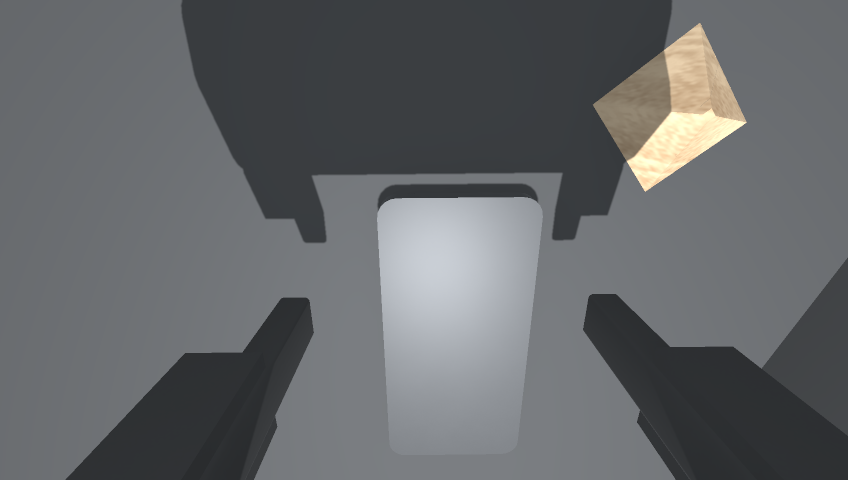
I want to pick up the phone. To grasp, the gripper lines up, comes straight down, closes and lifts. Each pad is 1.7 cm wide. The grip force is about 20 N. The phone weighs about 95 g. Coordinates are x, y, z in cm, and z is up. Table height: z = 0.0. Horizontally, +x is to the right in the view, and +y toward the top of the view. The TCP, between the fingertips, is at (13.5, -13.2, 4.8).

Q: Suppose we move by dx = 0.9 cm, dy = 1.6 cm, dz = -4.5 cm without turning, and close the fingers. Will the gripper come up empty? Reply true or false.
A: false

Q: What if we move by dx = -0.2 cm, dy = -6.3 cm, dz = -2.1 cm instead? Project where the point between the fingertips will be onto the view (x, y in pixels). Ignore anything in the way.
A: (438, 398)

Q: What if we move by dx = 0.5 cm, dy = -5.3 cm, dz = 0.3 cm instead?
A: (458, 422)

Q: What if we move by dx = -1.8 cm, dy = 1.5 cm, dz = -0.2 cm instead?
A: (402, 275)
